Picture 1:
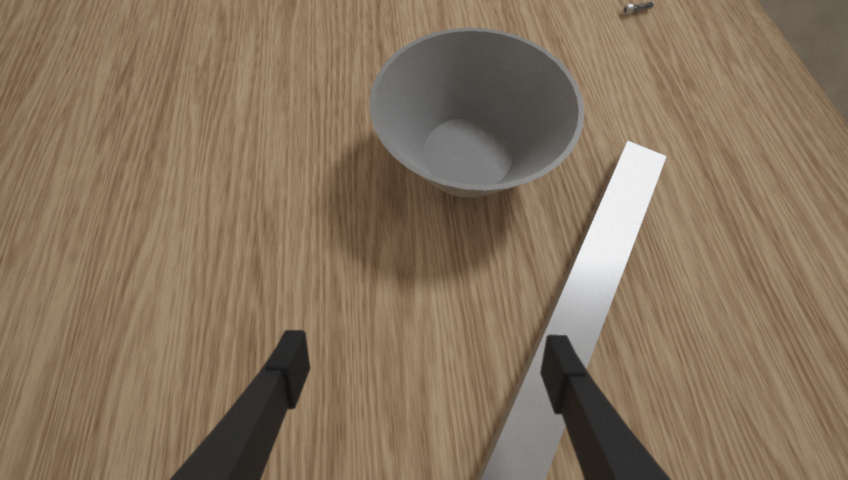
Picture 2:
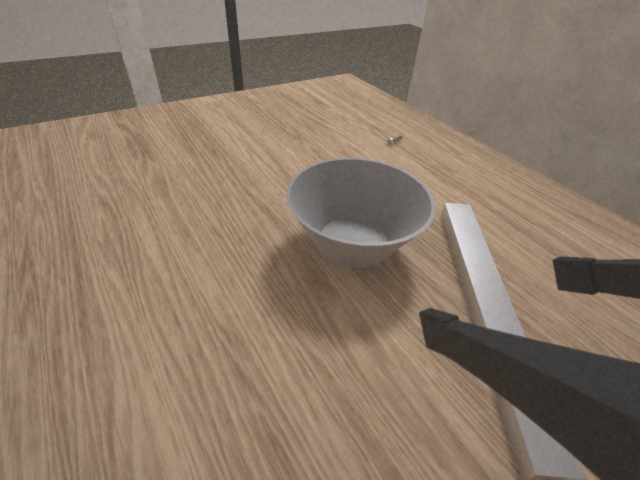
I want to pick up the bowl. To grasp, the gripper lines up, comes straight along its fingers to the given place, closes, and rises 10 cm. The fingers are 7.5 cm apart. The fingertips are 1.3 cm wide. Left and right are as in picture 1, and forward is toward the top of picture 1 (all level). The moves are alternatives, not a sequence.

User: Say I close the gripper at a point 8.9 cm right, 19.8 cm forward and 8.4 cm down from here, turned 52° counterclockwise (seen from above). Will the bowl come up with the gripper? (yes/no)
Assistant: no

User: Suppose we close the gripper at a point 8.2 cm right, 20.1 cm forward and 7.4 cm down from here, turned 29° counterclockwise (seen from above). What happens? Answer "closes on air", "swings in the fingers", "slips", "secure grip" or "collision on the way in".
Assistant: swings in the fingers

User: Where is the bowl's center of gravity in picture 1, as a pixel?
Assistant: (470, 133)

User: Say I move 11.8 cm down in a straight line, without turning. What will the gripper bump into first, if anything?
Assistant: The solid steel bar
